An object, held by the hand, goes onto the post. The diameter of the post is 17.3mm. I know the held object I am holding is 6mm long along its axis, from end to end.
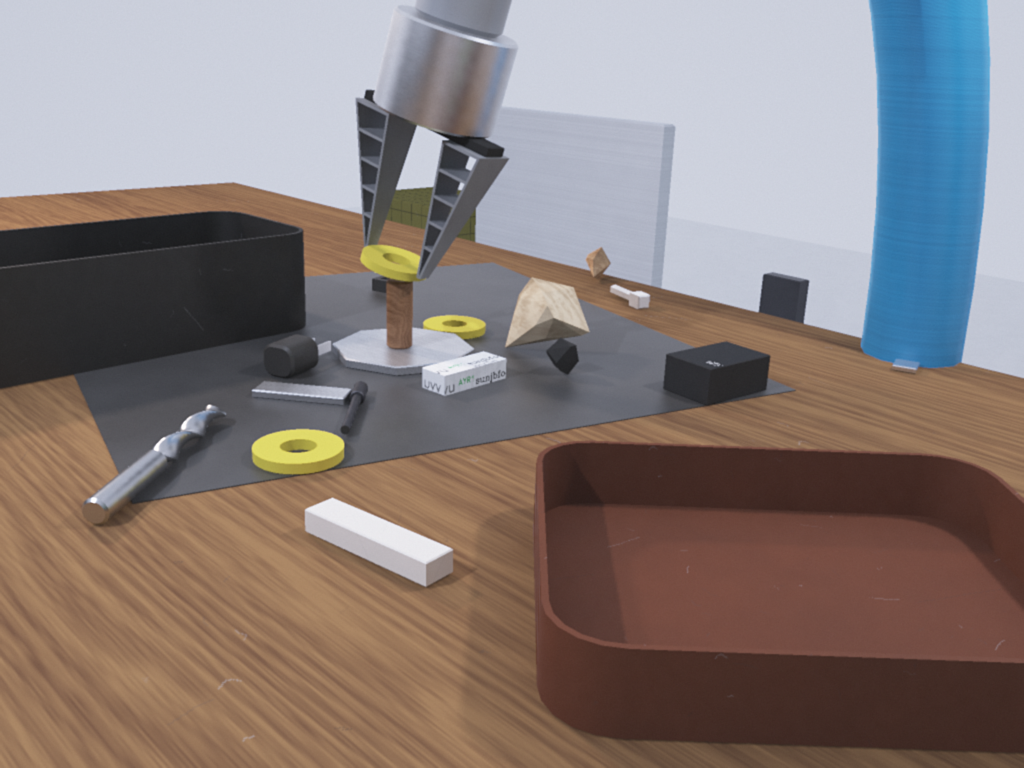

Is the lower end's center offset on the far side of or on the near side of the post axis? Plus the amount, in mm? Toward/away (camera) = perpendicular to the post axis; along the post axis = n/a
Unclear from this view: somewhere between 1 mm to the far side and 14 mm to the far side. I'd look again from closer, or from another side.

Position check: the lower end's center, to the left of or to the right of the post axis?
left

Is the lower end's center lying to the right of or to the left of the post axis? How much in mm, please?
left, 3 mm

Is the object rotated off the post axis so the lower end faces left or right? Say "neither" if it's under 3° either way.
left

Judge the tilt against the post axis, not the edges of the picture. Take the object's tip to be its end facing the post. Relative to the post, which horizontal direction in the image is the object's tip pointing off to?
Left

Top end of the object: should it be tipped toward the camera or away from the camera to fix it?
away

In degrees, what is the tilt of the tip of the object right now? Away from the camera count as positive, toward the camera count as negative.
+8°

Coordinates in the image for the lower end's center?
(394,267)

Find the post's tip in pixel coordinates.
(399,279)

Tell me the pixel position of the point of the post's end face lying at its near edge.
(399,281)

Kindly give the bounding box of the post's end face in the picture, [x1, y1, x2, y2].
[388, 276, 410, 281]

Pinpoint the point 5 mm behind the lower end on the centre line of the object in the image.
(396,260)

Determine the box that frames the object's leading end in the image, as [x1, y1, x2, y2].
[360, 253, 427, 281]

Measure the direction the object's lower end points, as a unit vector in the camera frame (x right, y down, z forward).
[-0.29, 0.87, 0.41]

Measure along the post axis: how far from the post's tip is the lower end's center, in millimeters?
7 mm

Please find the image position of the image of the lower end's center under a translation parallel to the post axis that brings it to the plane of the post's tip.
(394,278)

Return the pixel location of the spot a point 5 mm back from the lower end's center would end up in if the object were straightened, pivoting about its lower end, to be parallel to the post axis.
(394,259)
